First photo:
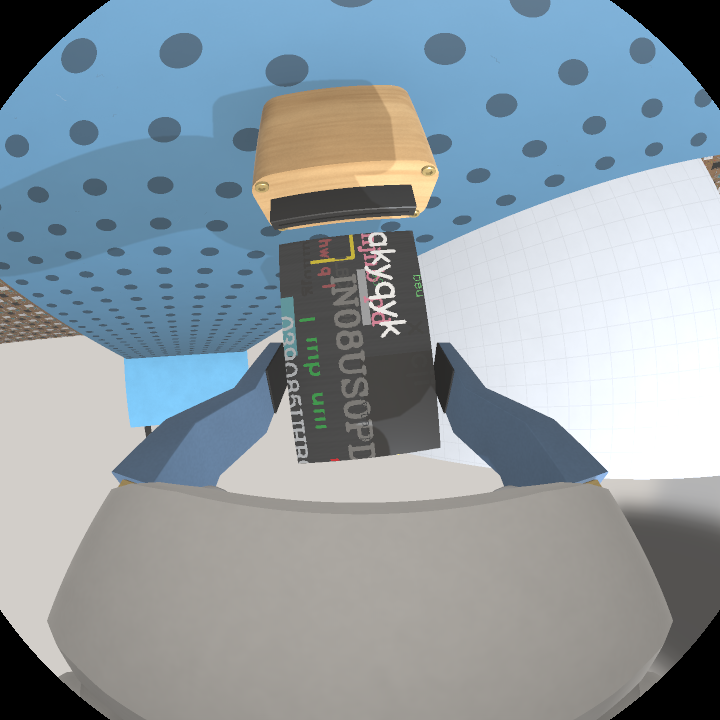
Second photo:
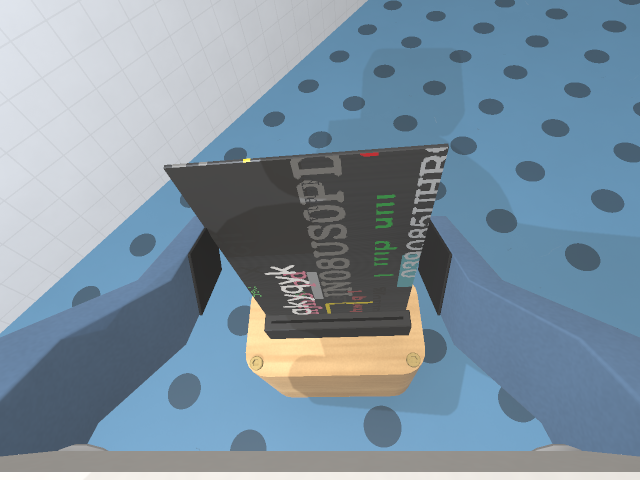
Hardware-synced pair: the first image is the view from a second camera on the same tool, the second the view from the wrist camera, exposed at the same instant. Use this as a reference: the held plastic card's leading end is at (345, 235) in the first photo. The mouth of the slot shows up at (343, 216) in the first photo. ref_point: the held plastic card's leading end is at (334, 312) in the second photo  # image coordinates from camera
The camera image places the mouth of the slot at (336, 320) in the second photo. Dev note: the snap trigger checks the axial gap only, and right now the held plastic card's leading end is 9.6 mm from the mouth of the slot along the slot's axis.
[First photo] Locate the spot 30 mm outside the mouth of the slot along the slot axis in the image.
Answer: (350, 282)

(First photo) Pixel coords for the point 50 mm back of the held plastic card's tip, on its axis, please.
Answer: (359, 361)

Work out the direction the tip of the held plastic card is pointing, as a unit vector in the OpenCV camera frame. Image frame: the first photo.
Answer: [-0.11, -0.99, 0.04]

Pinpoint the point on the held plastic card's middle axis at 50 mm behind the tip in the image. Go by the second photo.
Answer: (321, 249)

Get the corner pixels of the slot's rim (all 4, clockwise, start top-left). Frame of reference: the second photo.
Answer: (273, 320), (400, 316), (400, 319), (273, 323)

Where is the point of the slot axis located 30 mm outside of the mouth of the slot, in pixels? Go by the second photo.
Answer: (330, 291)

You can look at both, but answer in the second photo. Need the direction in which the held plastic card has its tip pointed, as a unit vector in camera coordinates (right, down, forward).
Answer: [0.11, 0.51, 0.85]

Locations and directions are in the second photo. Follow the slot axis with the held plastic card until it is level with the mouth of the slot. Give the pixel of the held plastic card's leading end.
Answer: (336, 320)

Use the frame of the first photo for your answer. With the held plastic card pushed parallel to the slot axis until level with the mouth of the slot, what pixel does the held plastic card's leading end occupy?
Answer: (343, 215)

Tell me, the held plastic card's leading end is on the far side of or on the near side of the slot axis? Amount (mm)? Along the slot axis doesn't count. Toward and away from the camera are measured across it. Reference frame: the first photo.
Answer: 0 mm

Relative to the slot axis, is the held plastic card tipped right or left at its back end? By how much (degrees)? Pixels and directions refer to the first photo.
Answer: 0°

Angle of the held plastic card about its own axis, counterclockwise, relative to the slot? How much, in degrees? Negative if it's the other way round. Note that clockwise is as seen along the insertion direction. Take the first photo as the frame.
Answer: 0
